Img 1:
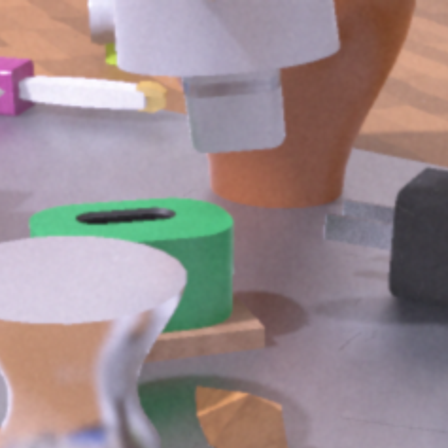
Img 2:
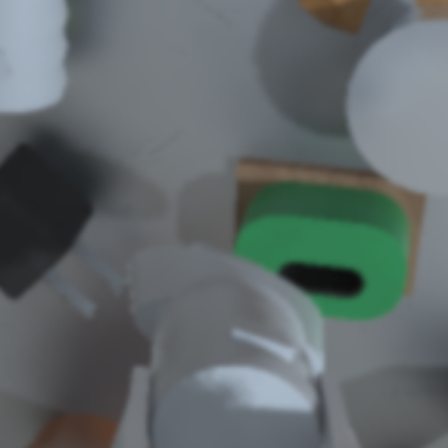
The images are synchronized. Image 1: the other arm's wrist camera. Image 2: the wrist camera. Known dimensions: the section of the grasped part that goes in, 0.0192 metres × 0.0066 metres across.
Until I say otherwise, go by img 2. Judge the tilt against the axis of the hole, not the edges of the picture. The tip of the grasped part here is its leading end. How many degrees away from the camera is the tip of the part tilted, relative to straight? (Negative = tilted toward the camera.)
13°
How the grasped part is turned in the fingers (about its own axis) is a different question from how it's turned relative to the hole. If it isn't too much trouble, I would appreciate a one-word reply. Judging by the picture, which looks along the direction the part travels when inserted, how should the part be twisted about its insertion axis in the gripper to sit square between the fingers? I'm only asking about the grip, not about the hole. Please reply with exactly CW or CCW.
CCW
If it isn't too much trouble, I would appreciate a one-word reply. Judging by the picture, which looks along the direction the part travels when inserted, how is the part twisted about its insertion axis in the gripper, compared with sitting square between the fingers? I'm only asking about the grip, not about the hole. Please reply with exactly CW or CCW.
CW
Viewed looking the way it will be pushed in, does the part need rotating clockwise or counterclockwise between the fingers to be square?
counterclockwise
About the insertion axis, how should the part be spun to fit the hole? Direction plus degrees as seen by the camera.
CCW 18°
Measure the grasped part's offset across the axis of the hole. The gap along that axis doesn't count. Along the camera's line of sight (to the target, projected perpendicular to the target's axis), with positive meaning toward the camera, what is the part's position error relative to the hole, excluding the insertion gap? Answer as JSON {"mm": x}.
{"mm": 7.1}
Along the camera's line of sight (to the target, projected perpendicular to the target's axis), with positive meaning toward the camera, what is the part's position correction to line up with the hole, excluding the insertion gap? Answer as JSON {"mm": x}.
{"mm": -7.1}
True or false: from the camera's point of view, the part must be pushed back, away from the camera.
True
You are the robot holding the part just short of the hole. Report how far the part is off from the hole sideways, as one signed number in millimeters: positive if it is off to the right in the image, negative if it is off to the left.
-22.8 mm
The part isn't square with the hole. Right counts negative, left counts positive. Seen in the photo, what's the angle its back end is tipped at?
-9°
